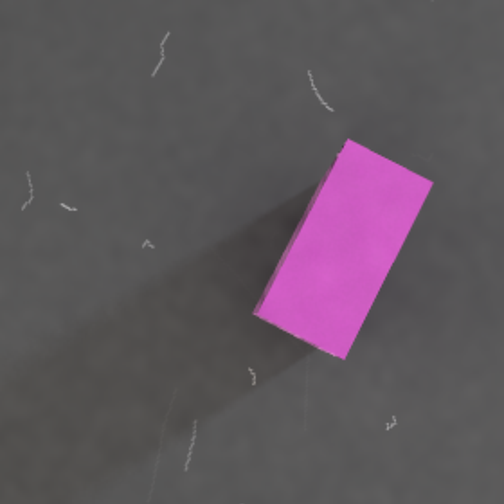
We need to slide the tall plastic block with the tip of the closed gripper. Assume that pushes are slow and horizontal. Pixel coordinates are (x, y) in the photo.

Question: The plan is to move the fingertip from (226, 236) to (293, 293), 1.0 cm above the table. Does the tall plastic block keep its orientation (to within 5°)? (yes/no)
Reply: no
